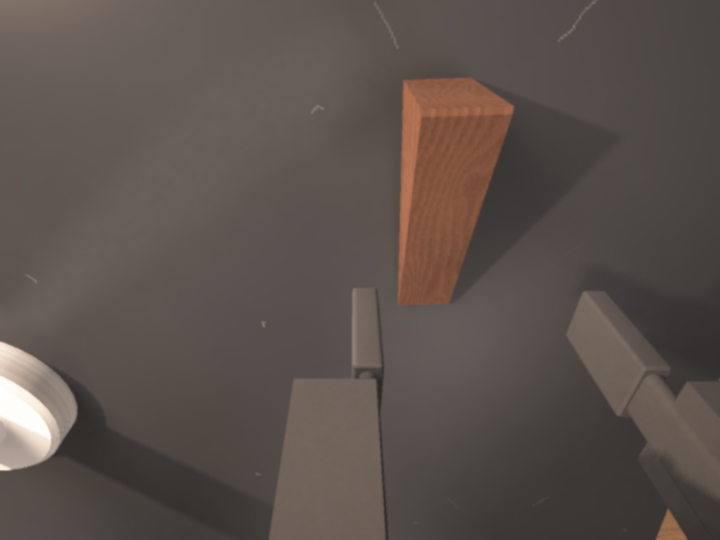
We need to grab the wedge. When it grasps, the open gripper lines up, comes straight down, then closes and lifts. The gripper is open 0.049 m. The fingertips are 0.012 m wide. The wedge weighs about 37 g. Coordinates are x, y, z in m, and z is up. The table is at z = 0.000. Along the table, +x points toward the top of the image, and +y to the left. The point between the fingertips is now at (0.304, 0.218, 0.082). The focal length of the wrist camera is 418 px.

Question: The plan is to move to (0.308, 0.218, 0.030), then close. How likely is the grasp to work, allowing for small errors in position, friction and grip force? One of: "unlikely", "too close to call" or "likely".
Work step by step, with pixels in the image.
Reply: Open fingertips: (368, 206) and (509, 208)
Their height above the table: 0.030 m
Way in: clear.
The fingers overlap it by 0.004 m from their tips.
Width at the pads: 0.024 m
Once gripped, the pads press on it about 5° from head-on.
Weight: about 37 g
Center of mass: (437, 188), 0.001 m horizontally from the middle of where it's gripped
The pads can hold that.
Answer: likely
